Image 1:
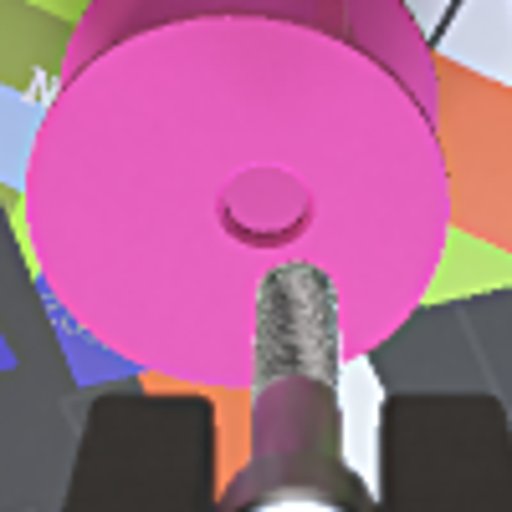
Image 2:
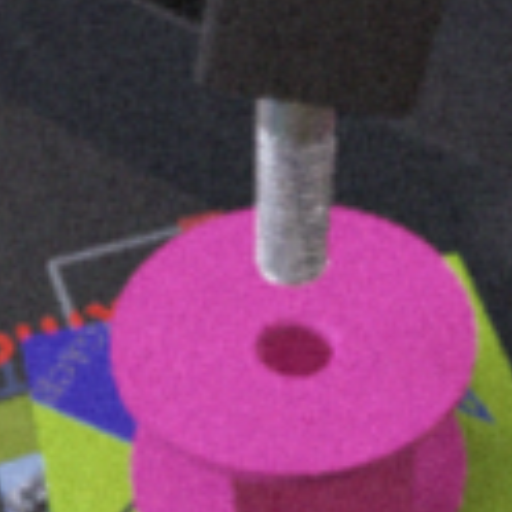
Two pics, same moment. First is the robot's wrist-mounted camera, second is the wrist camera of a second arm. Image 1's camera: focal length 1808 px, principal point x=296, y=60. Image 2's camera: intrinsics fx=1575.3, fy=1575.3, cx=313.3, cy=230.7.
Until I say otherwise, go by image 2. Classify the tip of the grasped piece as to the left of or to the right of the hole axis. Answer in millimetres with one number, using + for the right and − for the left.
-0.3
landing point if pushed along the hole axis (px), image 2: x=296, y=369
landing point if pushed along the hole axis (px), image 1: x=301, y=206
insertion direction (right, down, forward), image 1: [0.03, -0.41, 0.91]
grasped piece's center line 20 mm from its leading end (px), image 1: x=297, y=409
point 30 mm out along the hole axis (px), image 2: x=291, y=157
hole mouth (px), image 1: x=265, y=205
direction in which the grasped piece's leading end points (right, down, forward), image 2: [-0.03, 0.71, 0.70]
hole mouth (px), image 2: x=297, y=346
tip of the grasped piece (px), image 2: x=293, y=262
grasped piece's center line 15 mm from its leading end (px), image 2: x=295, y=163
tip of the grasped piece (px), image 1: x=297, y=295
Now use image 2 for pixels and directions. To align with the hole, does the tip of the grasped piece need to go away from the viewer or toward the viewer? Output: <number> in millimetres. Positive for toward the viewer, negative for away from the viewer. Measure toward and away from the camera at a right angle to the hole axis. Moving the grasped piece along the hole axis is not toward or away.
-3.8
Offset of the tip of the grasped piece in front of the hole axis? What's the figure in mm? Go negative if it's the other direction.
+3.8
